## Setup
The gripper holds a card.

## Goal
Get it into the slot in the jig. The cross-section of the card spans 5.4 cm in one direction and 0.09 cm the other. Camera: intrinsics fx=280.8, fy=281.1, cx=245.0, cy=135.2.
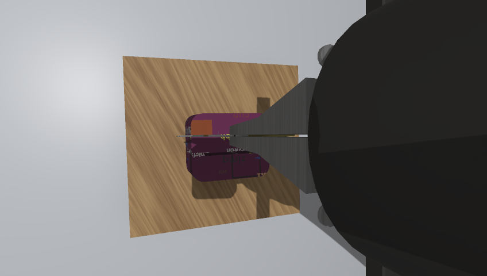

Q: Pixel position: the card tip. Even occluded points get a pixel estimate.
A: (209, 136)
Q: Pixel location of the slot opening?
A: (234, 152)
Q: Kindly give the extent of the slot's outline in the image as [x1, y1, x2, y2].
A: [205, 150, 261, 155]
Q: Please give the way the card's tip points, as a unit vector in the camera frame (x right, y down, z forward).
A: [-0.42, 0.01, 0.91]
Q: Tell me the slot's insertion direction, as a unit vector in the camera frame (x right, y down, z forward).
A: [-0.34, -0.04, 0.94]
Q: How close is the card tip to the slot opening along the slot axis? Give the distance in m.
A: Unclear from this far: probably 0.0110 to 0.0380 m. A closer look would help.
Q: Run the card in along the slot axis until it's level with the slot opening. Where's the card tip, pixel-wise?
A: (205, 135)
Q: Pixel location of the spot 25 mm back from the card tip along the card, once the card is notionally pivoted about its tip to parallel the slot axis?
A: (216, 137)
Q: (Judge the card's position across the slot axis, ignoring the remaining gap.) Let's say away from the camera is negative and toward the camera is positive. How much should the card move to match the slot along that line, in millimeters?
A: -30.9 mm
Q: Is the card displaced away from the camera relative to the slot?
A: No
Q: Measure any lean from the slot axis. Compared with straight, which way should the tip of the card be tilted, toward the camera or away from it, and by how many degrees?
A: Away from the camera, 4°
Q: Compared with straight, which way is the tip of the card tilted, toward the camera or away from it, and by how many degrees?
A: Toward the camera, 4°
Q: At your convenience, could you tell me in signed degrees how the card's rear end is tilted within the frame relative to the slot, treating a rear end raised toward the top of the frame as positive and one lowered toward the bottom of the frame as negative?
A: +4°
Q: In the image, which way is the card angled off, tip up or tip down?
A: Tip down
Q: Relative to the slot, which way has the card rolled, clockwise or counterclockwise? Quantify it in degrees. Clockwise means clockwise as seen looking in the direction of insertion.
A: 2° clockwise
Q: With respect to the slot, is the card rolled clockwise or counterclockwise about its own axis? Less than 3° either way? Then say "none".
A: none
